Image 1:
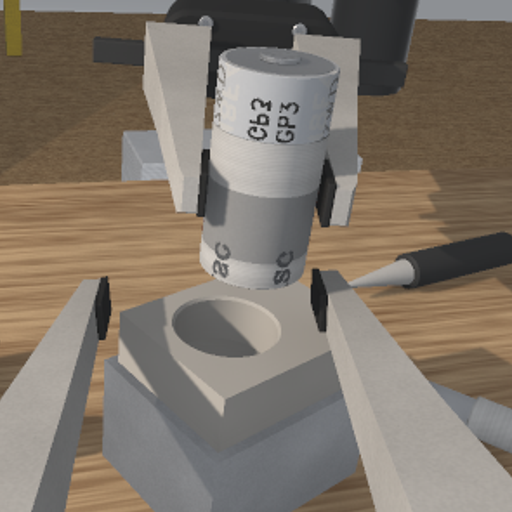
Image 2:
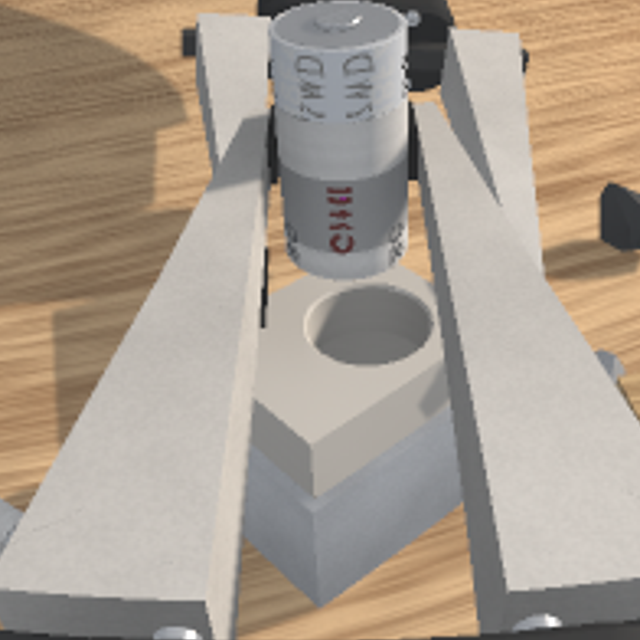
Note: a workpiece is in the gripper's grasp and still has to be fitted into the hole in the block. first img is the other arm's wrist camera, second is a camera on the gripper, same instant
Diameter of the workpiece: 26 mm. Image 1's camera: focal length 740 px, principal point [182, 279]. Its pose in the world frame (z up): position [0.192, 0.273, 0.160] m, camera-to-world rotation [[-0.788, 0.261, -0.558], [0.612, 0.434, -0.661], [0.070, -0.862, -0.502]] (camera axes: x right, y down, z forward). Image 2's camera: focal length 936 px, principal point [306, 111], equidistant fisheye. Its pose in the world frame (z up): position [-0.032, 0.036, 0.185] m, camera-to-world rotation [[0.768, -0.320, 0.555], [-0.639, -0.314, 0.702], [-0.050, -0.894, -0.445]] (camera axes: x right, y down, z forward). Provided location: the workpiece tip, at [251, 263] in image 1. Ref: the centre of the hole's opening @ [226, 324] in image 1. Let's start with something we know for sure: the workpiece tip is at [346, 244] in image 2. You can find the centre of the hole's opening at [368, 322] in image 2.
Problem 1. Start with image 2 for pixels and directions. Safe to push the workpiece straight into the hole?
Not yet. Shift the workpiece 4.2 mm to the right and 1.9 mm toward the viewer. Then guide it straight in.
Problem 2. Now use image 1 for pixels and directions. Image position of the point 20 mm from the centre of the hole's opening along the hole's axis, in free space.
[234, 258]
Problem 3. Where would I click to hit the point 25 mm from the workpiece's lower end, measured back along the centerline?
[264, 169]
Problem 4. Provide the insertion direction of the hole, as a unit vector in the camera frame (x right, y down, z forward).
[-0.07, 0.86, 0.50]
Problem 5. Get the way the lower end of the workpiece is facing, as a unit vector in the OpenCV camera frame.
[-0.08, 0.86, 0.50]
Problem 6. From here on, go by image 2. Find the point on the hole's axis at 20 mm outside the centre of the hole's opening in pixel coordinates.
[366, 248]
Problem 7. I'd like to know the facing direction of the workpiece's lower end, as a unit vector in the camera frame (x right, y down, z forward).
[0.06, 0.89, 0.45]
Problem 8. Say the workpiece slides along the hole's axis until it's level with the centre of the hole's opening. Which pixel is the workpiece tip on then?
[349, 317]
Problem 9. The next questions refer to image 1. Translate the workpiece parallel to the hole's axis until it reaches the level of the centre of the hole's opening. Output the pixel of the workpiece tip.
[242, 330]
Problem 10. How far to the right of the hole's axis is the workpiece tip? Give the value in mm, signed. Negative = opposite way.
4.3
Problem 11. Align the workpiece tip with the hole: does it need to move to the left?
yes
